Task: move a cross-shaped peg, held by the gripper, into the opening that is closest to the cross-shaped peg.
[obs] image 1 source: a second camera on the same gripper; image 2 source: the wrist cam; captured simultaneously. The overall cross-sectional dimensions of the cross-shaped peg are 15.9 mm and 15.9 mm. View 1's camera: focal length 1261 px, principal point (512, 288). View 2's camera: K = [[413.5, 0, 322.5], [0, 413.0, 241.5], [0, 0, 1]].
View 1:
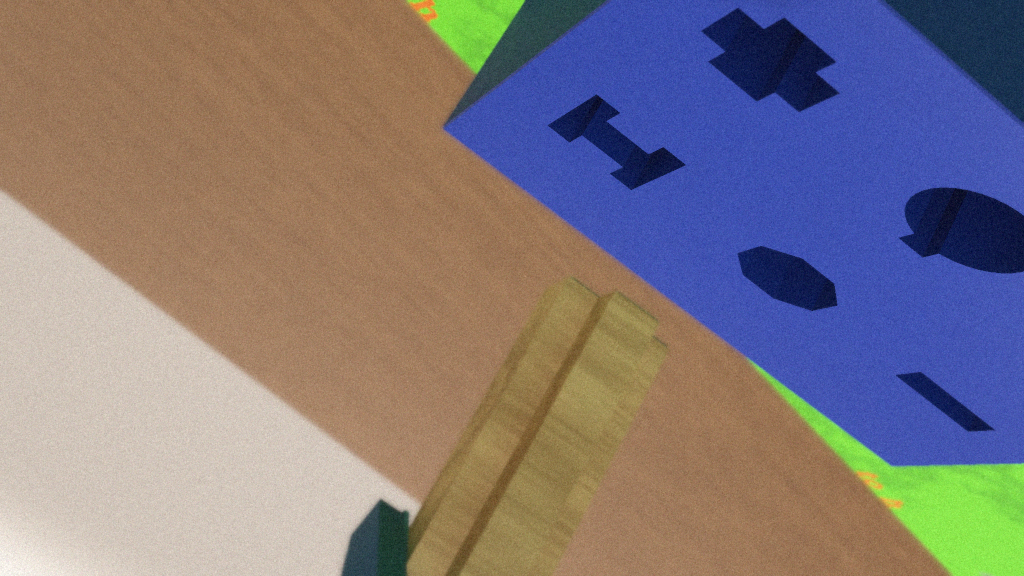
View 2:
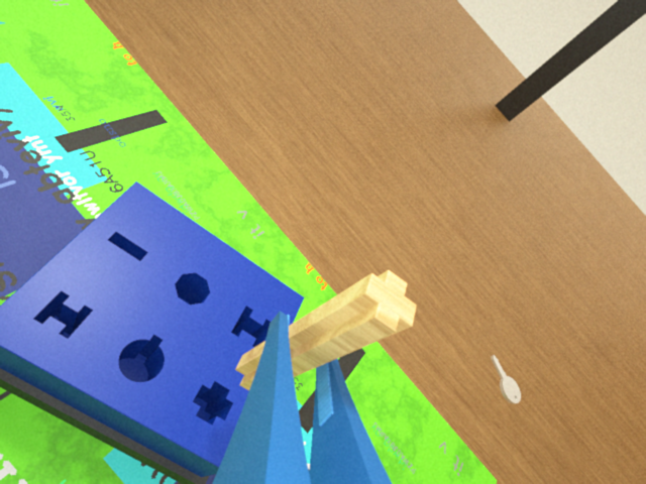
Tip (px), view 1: (608, 315)
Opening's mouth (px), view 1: (769, 61)
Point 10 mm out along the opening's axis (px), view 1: (737, 119)
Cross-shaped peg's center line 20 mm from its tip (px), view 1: (535, 450)
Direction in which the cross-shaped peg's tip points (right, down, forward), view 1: [0.47, -0.80, 0.37]
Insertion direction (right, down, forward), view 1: [0.48, -0.81, 0.33]
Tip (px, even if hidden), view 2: (254, 372)
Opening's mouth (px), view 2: (213, 402)
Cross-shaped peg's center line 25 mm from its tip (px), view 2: (281, 357)
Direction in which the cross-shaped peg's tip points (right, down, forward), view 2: [-0.52, 0.44, 0.73]
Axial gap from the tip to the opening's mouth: 40.8 mm
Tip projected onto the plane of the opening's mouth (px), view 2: (219, 393)
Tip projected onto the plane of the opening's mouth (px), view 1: (745, 71)

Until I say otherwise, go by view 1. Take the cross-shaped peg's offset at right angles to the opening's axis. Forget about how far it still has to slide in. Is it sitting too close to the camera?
No

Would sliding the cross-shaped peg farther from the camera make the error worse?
Yes

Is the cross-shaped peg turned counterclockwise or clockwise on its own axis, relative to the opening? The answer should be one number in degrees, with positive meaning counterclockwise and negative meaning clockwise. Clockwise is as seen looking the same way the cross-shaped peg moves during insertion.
1

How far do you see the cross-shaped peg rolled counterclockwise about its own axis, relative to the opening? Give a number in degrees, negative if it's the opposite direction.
1

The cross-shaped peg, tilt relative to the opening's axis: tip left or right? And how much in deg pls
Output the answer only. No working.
1° left

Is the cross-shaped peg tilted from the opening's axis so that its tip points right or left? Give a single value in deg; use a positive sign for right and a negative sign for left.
-1

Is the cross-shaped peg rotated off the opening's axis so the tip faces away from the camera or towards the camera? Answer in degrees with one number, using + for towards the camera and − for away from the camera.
-2

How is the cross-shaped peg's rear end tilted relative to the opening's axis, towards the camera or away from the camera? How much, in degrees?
2° towards

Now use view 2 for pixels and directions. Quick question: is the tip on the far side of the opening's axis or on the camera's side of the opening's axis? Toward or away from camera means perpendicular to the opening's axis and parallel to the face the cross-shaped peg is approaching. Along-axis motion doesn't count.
Far side

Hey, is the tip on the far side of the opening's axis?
Yes

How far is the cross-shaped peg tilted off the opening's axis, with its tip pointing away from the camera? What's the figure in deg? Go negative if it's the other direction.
2

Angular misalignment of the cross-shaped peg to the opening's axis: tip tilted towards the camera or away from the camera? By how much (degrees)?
2° away

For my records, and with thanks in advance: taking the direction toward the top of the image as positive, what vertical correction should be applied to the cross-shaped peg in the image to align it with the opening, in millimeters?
-2.4 mm
